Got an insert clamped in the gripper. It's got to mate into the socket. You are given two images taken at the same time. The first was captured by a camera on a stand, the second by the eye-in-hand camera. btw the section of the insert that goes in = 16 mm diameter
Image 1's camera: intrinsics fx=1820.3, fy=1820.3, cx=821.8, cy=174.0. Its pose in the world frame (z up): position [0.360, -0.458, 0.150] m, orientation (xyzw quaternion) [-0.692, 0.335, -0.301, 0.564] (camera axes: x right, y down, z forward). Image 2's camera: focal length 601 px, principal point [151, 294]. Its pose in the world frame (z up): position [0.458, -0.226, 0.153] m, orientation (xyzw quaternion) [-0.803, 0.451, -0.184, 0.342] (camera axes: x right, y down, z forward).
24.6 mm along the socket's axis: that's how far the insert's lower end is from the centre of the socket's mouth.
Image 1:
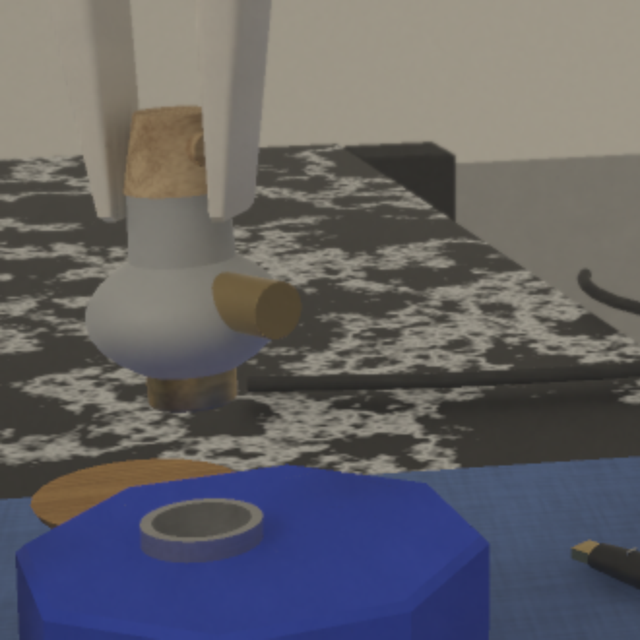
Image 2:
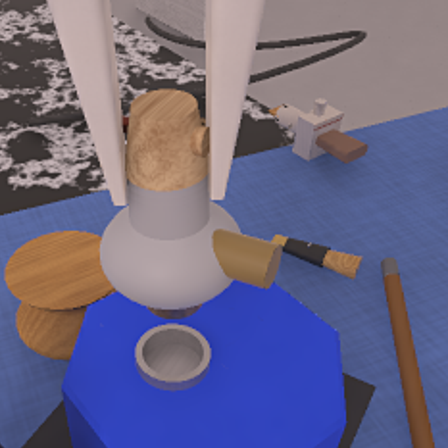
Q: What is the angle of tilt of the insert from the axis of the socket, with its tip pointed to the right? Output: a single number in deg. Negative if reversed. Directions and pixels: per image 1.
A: 3

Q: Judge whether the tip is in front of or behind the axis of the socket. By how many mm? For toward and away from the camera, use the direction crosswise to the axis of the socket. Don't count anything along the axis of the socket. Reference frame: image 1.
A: 2 mm in front

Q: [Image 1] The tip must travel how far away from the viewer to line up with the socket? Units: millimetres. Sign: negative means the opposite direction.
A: 2

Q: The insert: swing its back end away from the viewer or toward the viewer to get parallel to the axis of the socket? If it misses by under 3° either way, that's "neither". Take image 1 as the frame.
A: neither

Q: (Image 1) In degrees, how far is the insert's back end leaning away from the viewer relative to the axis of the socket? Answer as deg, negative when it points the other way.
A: 1
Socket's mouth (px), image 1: [201, 519]
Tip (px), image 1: [193, 400]
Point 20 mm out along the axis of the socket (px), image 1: [199, 419]
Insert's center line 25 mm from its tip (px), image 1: [183, 271]
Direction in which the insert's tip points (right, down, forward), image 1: [0.01, 0.98, 0.18]
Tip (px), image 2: [174, 298]
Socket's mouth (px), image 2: [172, 351]
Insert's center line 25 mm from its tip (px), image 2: [170, 223]
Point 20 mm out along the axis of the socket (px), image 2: [173, 304]
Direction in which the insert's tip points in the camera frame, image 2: [0.07, 0.72, 0.69]
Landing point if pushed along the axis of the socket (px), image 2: [173, 358]
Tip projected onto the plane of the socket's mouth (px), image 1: [196, 524]
